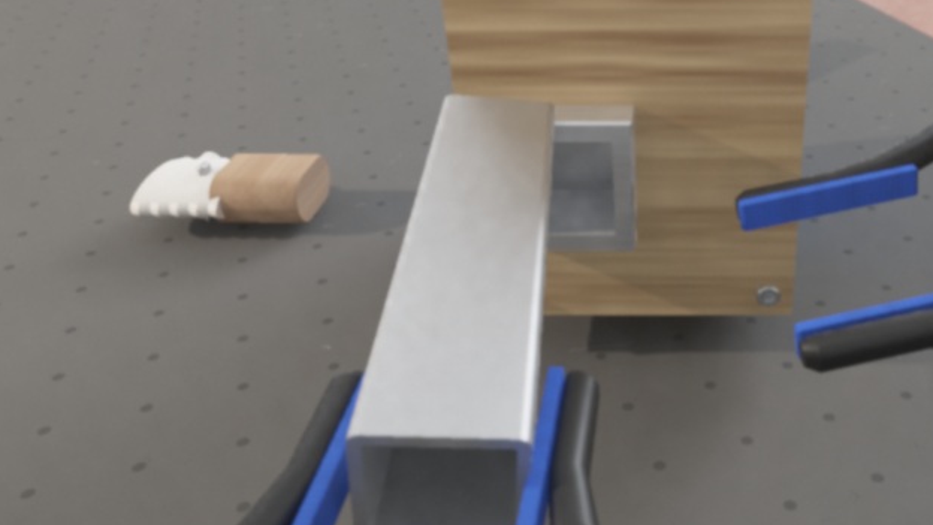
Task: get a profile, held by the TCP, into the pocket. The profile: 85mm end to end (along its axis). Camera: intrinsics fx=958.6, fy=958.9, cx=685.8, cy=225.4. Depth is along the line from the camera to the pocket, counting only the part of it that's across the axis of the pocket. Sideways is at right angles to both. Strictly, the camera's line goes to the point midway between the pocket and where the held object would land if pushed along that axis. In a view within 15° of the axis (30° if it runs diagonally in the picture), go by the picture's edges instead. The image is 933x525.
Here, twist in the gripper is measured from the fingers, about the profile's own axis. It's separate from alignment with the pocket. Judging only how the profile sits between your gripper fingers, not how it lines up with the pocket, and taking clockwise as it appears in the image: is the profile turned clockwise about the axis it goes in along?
Yes
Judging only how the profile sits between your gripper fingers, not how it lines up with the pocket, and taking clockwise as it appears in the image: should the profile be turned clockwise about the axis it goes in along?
No
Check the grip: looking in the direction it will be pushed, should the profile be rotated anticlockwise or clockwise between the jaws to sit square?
It should be rotated anticlockwise between the jaws.
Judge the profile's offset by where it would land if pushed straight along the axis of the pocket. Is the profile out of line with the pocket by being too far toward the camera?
Yes
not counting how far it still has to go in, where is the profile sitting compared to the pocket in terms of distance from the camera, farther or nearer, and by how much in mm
nearer, 6 mm
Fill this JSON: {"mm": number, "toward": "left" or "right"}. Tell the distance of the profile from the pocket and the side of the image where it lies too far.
{"mm": 14, "toward": "left"}
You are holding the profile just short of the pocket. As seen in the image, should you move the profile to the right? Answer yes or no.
Yes
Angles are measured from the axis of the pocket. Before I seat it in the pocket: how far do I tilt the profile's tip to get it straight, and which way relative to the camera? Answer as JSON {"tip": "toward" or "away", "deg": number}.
{"tip": "away", "deg": 1.7}
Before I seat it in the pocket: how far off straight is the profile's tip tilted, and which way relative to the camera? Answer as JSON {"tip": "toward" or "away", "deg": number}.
{"tip": "toward", "deg": 1.7}
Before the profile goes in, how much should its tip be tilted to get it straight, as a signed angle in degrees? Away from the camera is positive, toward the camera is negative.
+1.7°
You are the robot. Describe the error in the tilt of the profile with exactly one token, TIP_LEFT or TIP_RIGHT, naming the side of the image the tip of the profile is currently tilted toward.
TIP_LEFT
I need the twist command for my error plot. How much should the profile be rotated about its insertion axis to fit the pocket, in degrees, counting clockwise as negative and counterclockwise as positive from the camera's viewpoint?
6.8°
